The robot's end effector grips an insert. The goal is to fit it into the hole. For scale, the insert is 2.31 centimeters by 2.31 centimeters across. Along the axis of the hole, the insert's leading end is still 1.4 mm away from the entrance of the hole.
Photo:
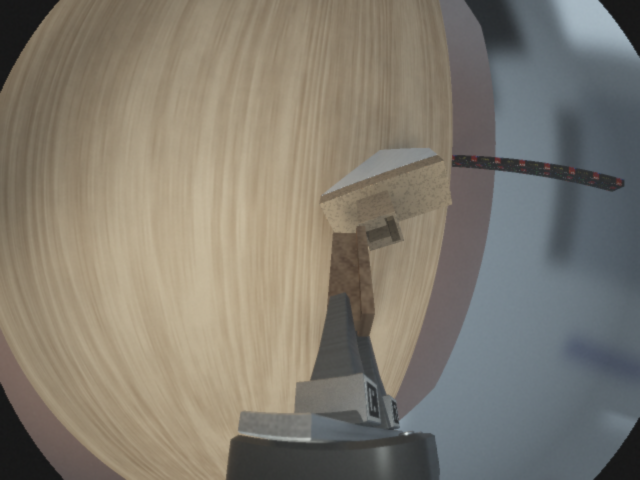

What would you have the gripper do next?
Roll the insert 24.0° counterclockwise, as seen from its back end. Shift the insert 25.4 mm right and 1.2 mm closer to the camera. Then slide it straight in.
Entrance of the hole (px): (382, 232)
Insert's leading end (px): (348, 238)
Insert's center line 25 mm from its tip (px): (348, 261)
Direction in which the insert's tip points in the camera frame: [0.06, -0.59, 0.81]
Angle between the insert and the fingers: 3.8°
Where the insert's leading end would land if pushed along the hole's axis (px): (348, 237)
